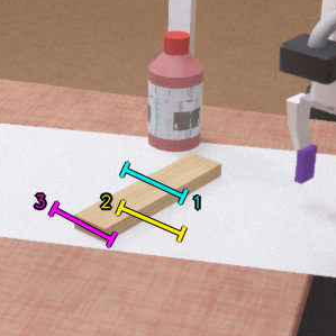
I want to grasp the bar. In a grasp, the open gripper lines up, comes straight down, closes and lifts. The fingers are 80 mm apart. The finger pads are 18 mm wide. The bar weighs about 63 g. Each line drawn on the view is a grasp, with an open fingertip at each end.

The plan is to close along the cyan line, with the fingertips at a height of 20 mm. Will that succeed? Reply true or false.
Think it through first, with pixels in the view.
Open fingertips: (124, 169) and (183, 196)
Way in: clear.
Between the pads: nothing. They close 6 mm short of it.
Answer: false
